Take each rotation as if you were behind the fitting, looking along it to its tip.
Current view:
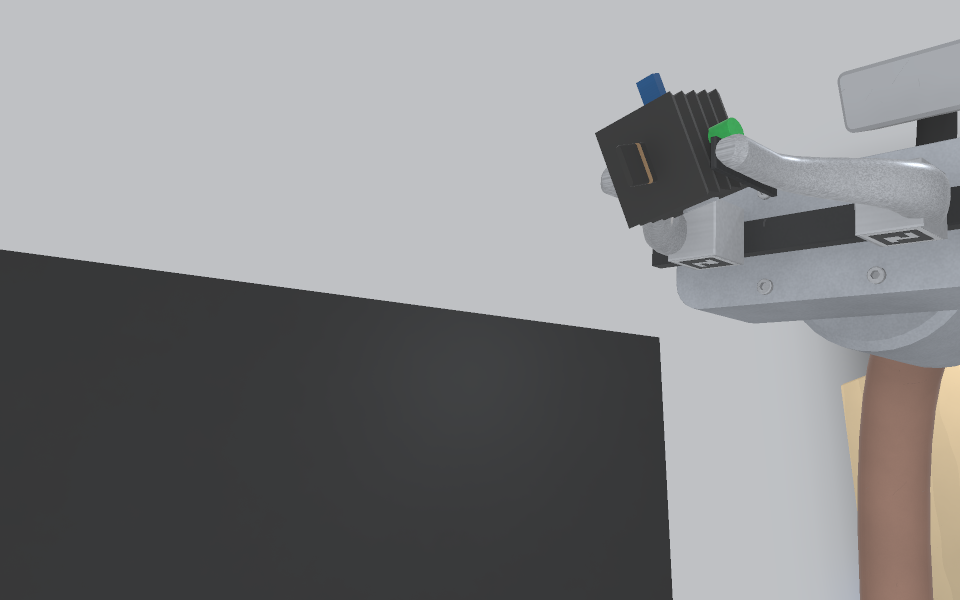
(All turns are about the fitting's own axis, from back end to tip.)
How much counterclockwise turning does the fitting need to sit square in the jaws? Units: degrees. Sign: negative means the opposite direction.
11
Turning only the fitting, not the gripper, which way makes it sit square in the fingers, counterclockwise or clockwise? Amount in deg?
counterclockwise, 11°
